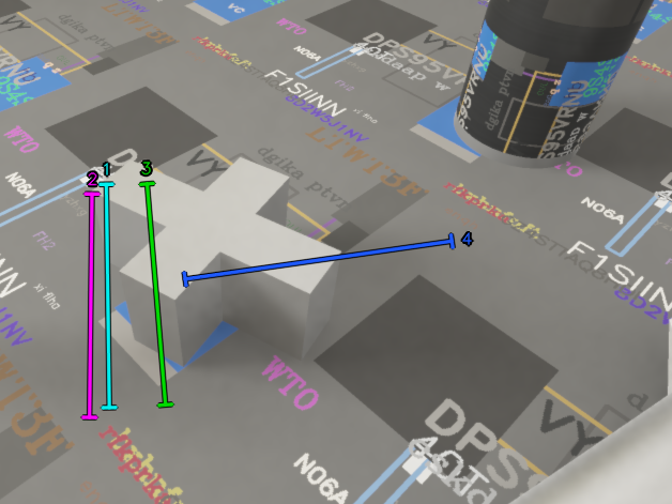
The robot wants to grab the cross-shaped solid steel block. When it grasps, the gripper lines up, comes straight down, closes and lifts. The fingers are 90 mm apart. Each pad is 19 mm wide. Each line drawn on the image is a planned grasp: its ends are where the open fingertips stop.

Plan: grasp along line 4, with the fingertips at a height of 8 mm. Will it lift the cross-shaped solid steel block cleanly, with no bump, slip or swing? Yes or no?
No
